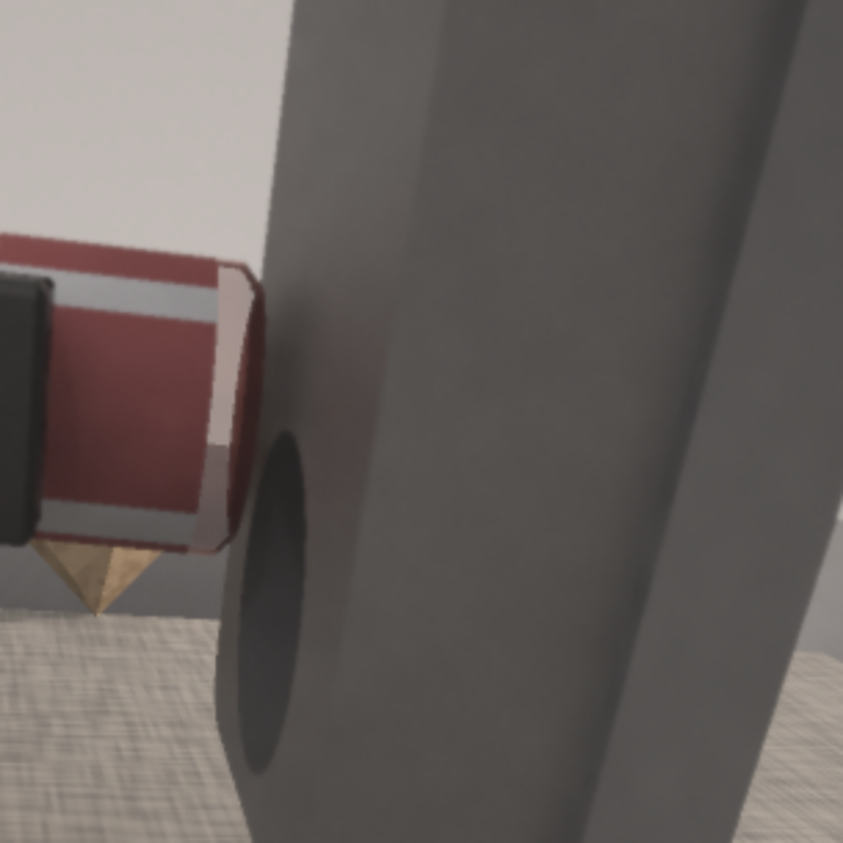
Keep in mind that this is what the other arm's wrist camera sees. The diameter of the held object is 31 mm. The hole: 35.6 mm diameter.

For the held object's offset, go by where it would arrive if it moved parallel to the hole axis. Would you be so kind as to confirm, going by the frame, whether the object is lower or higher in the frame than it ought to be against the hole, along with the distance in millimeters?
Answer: Higher, 20 mm
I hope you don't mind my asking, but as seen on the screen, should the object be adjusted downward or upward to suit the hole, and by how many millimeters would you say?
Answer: Downward, 20 mm
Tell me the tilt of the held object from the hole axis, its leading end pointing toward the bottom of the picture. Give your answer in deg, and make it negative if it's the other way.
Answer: +1
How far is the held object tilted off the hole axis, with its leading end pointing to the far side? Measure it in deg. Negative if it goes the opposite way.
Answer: -2
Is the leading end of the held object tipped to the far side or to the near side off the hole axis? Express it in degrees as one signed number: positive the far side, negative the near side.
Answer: -2
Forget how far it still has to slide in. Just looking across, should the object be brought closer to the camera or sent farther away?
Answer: closer
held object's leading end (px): (244, 416)
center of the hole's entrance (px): (267, 606)
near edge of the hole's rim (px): (301, 624)
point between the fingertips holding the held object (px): (54, 385)
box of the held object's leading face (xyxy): [227, 285, 266, 539]
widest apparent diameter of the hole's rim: 347 px
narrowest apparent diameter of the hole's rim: 63 px
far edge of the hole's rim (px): (241, 592)
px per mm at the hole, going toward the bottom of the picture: 9.7
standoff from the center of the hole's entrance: 2 mm
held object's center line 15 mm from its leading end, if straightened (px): (109, 403)
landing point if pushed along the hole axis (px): (264, 418)
